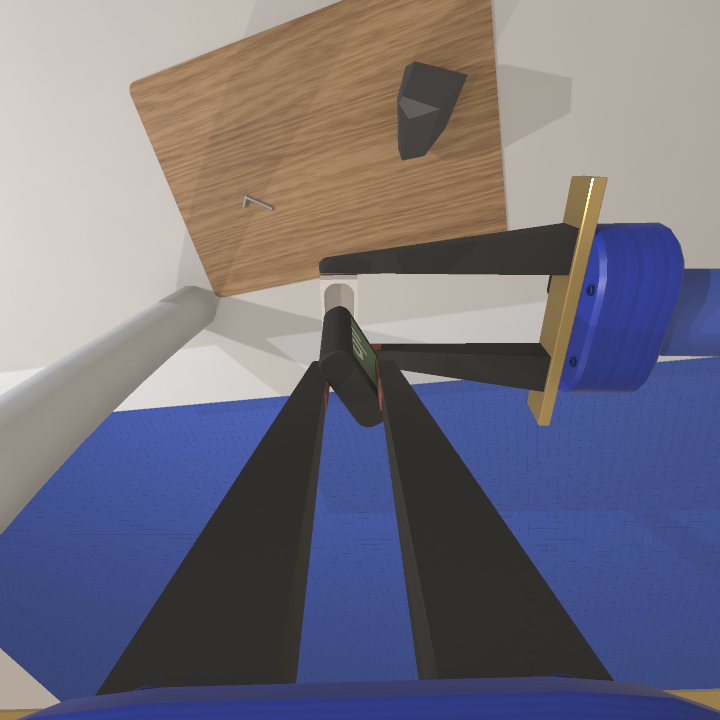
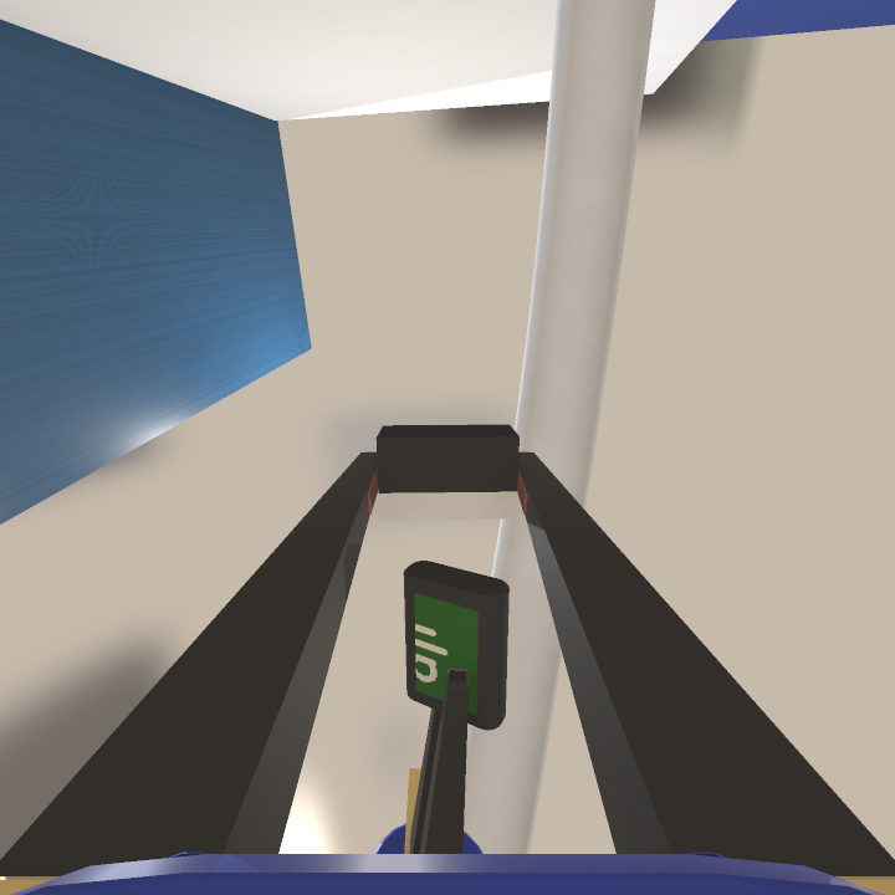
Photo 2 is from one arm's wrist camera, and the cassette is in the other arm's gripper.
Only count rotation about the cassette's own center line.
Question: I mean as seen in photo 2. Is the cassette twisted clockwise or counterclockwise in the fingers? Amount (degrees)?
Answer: 30° clockwise
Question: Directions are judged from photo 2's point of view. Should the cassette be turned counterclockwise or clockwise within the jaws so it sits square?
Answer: counterclockwise
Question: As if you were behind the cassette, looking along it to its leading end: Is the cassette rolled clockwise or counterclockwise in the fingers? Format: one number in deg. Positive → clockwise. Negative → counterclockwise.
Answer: -30
